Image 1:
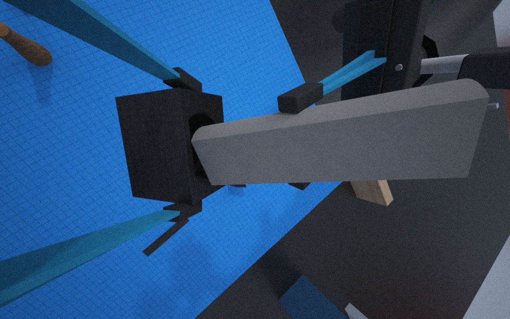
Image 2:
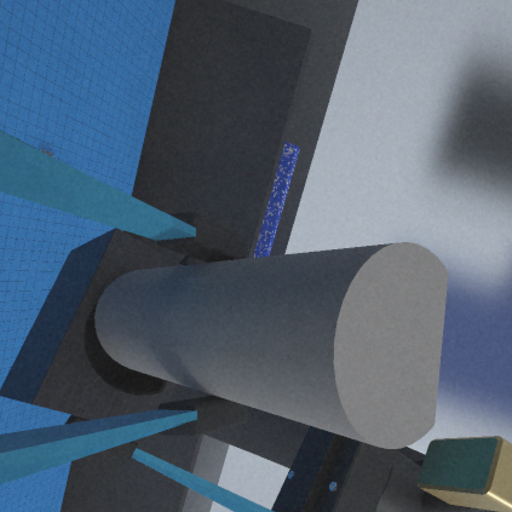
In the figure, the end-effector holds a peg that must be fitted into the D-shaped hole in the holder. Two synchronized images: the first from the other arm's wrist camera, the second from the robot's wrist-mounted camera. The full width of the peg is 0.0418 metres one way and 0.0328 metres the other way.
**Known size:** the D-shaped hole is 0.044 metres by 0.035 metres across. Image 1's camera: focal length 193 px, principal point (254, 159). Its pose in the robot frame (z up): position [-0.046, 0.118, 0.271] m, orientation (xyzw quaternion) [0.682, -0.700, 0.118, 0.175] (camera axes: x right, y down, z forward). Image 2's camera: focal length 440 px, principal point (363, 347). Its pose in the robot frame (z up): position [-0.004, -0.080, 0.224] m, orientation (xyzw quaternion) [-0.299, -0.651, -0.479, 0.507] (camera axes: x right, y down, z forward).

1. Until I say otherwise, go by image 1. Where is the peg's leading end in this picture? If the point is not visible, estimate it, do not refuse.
(210, 155)
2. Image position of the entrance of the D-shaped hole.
(205, 145)
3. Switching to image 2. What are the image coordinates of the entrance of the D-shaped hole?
(147, 339)
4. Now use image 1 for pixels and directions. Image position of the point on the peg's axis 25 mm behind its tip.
(242, 152)
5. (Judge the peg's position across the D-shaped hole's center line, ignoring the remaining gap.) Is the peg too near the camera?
No
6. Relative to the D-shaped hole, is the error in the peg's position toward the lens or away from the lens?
Away from the lens
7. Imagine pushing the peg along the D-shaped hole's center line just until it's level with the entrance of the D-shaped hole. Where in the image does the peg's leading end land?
(208, 155)
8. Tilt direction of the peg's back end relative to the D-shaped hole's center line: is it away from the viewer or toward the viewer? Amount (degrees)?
1° toward
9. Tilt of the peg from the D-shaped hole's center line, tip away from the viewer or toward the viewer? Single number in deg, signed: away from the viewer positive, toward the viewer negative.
1
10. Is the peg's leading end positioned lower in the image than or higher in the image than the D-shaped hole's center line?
Lower
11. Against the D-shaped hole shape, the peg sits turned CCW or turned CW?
CCW
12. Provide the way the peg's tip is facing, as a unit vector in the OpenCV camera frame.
[-0.91, 0.08, 0.40]
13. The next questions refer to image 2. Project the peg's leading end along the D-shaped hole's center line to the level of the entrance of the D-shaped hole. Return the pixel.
(149, 321)
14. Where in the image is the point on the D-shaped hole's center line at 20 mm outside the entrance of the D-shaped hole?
(170, 337)
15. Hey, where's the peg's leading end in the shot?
(152, 321)
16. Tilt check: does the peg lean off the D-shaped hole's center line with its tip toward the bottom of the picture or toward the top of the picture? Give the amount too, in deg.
5° up
